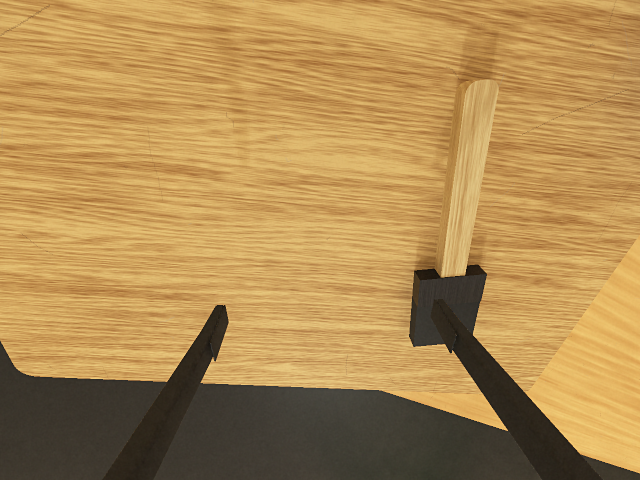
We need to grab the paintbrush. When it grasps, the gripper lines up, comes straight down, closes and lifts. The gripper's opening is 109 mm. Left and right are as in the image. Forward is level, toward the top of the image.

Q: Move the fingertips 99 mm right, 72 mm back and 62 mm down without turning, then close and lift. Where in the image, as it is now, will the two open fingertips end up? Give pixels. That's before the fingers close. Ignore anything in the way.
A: (376, 324) and (502, 320)

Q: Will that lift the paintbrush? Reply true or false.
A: true
